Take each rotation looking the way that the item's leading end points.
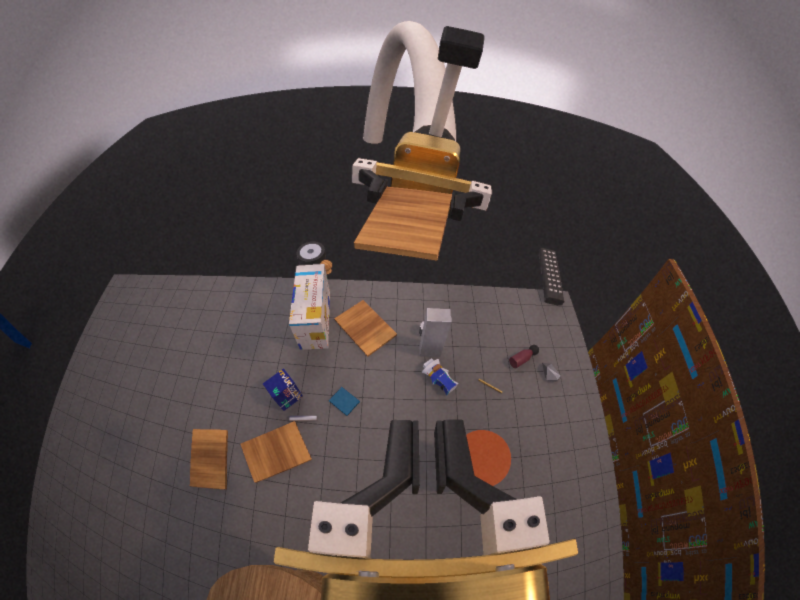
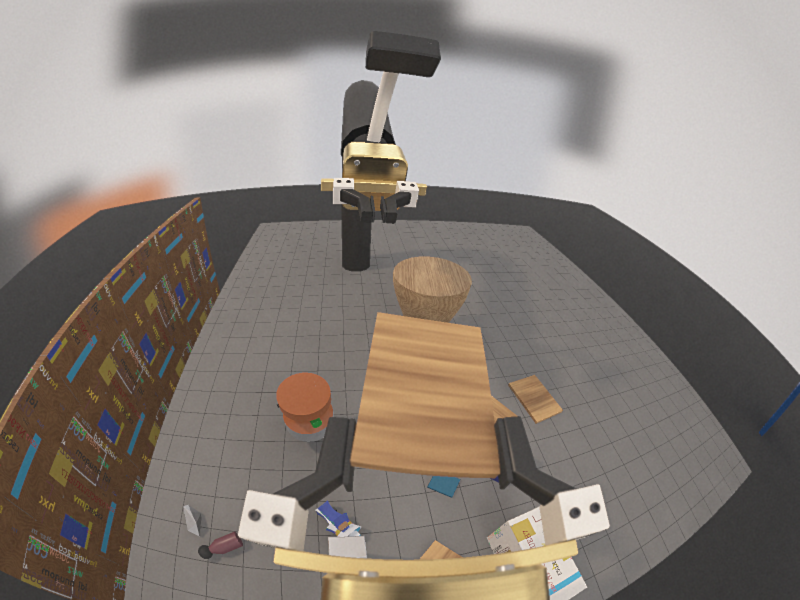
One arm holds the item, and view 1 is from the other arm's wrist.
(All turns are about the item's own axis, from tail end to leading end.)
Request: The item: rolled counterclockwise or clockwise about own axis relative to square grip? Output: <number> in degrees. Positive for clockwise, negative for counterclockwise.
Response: 8

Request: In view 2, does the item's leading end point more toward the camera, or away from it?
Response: Away

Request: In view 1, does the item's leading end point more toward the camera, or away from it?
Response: Toward
